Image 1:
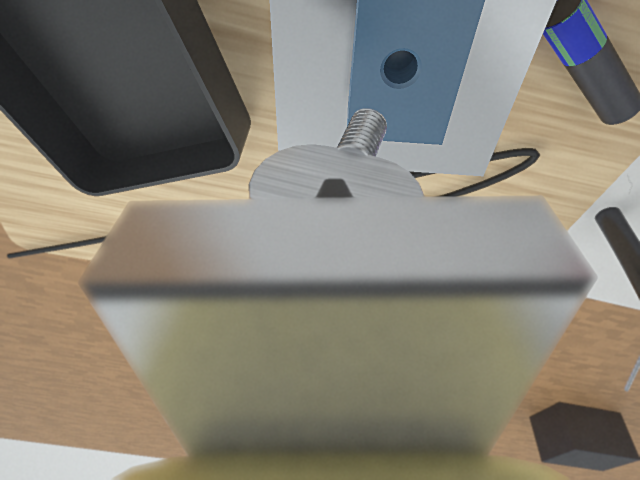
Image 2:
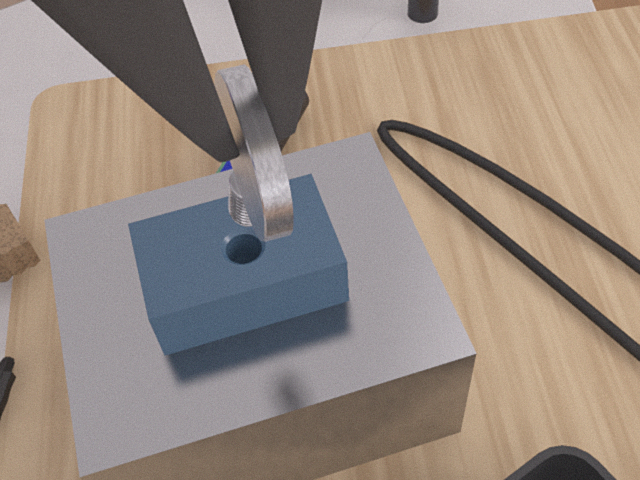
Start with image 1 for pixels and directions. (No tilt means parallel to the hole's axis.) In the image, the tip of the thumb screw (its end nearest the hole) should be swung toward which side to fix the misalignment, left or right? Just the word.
left
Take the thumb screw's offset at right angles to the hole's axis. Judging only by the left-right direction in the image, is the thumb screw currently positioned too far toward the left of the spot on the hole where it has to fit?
Yes
